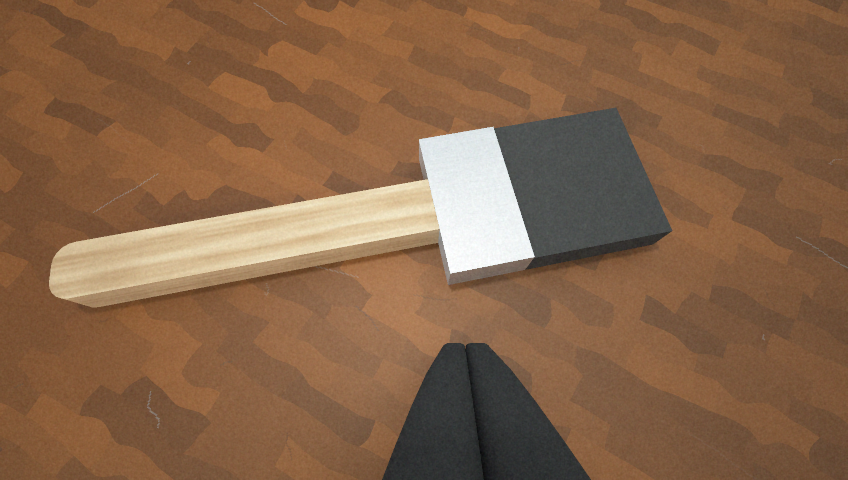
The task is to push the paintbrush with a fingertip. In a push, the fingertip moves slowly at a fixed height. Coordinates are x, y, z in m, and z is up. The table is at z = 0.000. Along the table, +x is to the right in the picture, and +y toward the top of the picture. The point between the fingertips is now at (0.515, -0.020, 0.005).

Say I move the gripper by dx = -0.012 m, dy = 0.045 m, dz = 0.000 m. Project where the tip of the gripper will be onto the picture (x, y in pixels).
(423, 213)

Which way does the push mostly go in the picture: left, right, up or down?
up

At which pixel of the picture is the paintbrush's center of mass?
(425, 212)

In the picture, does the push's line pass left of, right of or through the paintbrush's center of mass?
Through it

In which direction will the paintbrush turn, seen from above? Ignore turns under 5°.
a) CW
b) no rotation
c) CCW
b

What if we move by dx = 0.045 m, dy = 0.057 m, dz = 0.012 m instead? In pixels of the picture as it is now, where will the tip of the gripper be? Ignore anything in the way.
(604, 163)
